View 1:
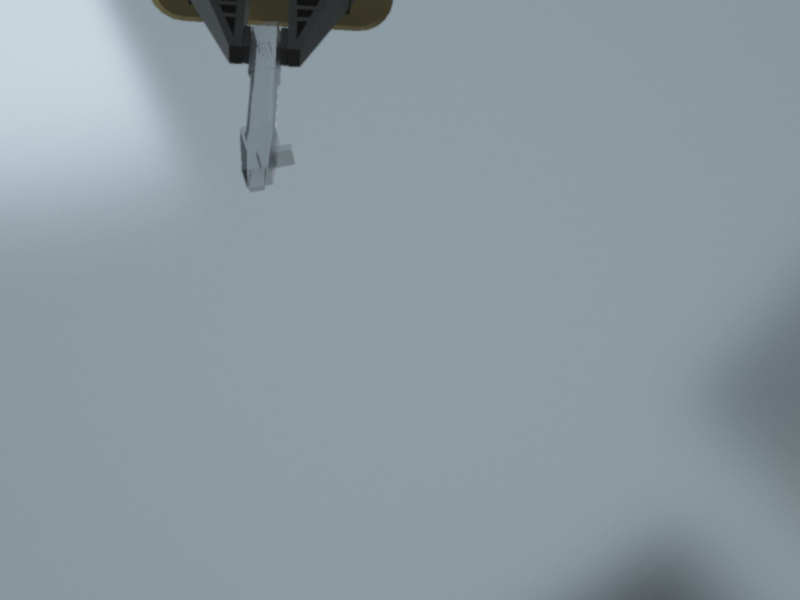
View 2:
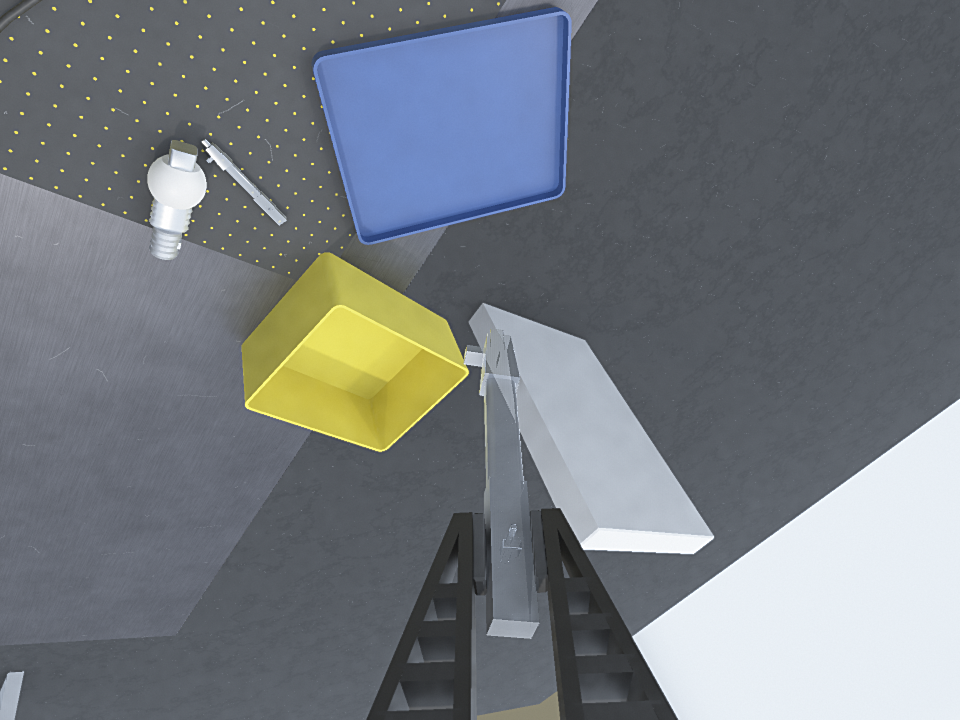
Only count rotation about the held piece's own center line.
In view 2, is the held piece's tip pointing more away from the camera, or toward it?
Away
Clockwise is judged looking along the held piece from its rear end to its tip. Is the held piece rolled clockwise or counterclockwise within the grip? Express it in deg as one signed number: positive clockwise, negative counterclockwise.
14
